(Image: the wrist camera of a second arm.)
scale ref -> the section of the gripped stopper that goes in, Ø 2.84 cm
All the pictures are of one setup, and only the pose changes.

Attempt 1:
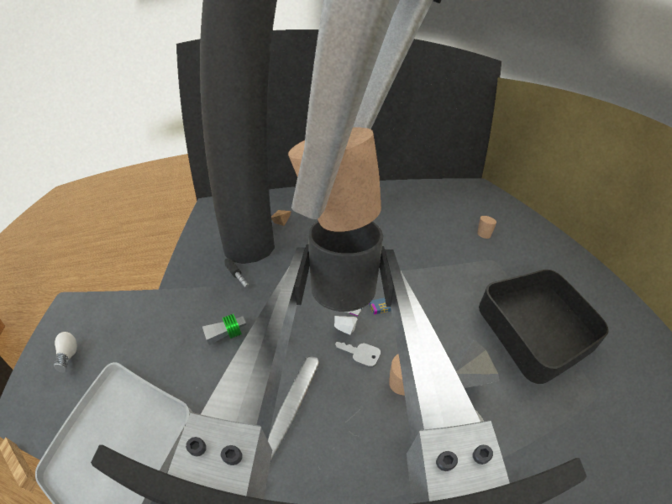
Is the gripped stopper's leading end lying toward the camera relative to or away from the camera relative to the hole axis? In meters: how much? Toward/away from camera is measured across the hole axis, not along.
0.003 m toward

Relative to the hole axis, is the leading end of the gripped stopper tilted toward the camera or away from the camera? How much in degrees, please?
2° away

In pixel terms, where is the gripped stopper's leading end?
(349, 212)

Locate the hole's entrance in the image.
(345, 232)

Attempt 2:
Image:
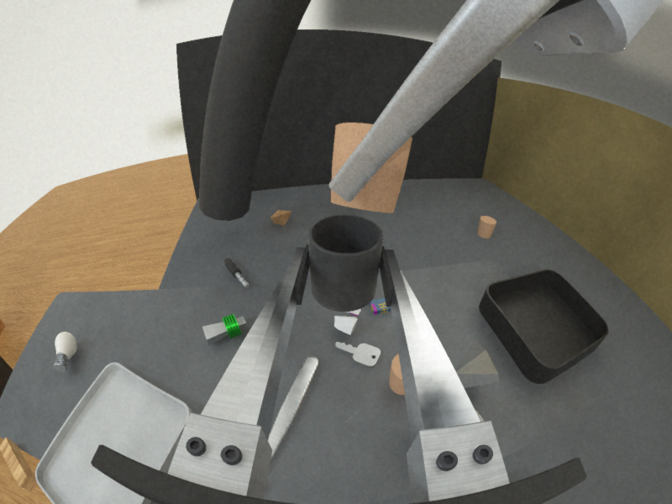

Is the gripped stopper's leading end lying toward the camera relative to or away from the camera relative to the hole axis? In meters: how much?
0.001 m toward

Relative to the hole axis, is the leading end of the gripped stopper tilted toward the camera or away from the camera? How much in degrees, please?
23° toward

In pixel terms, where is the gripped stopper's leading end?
(362, 206)

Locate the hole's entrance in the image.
(345, 232)

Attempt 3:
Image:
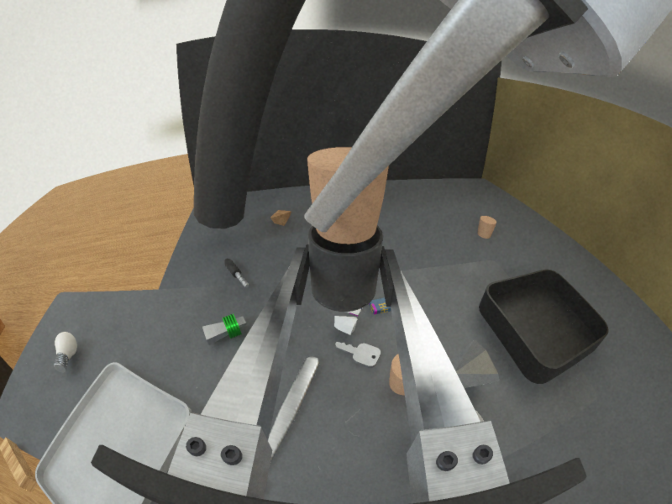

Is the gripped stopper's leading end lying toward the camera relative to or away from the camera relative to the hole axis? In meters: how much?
0.000 m

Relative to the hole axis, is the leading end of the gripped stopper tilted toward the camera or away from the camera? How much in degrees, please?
0°

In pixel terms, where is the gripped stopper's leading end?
(346, 226)

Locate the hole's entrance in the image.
(345, 232)

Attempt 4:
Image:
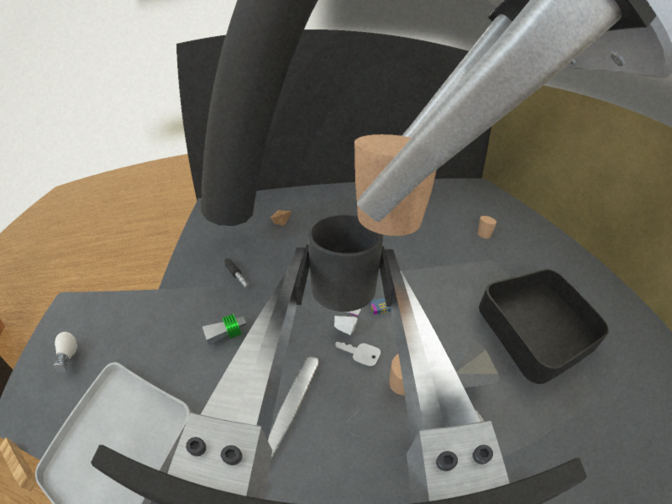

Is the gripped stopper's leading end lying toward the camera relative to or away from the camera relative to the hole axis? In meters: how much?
0.003 m toward

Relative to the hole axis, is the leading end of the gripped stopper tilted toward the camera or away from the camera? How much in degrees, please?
0°

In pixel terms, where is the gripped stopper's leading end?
(389, 218)

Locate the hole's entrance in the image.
(345, 232)

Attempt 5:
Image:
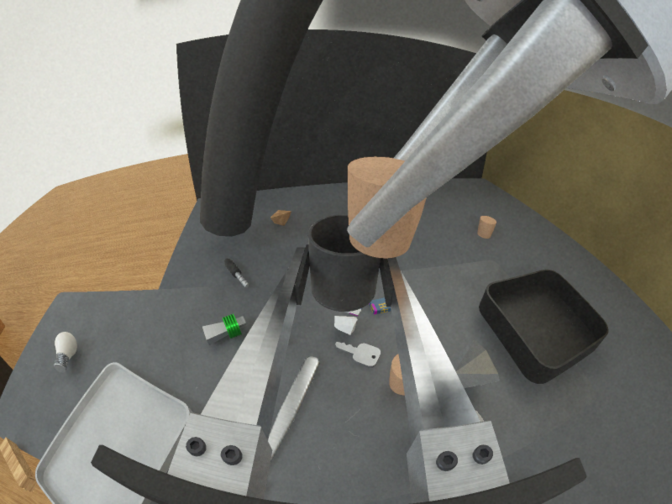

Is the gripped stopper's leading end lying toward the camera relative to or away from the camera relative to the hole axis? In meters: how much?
0.004 m toward

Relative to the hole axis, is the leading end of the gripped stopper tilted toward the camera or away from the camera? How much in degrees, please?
0°

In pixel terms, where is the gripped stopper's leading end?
(379, 238)

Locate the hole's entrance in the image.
(345, 232)

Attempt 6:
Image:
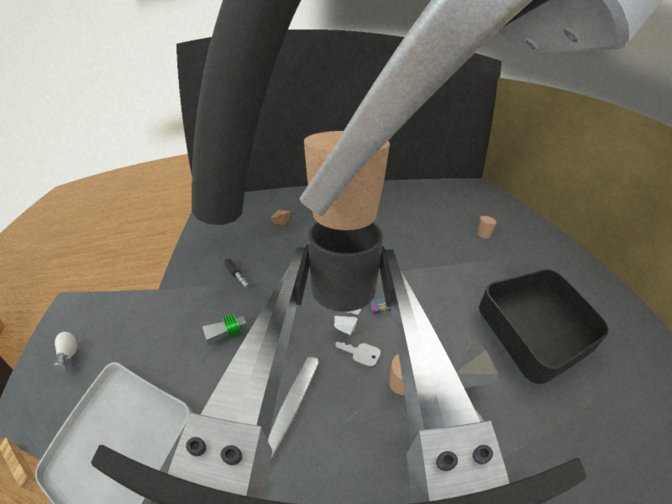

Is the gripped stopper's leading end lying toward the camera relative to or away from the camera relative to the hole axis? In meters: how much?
0.002 m toward

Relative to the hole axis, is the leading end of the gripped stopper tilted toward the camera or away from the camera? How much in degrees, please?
0°

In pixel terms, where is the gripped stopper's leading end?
(344, 213)

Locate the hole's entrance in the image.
(345, 232)

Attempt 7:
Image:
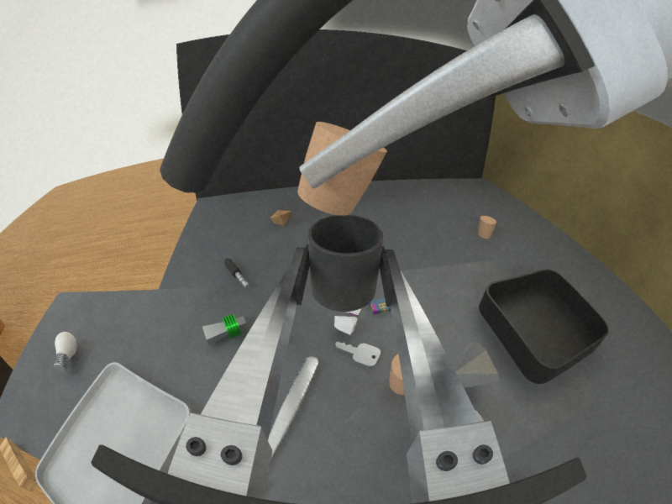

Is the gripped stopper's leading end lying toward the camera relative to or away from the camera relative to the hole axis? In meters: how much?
0.009 m away

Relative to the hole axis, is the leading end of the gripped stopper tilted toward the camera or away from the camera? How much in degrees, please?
4° toward

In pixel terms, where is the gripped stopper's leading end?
(325, 199)

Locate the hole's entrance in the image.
(345, 232)

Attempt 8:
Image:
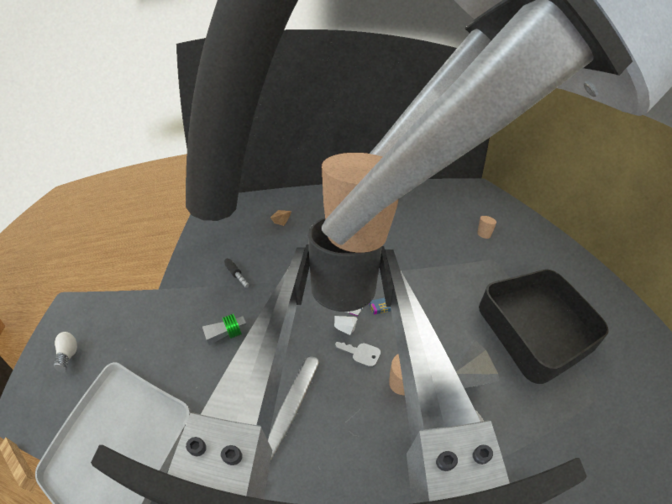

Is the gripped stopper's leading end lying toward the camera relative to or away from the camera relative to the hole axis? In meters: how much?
0.001 m toward

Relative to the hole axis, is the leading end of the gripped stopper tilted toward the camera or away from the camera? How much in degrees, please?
3° away

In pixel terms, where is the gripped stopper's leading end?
(357, 233)

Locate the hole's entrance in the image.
(345, 232)
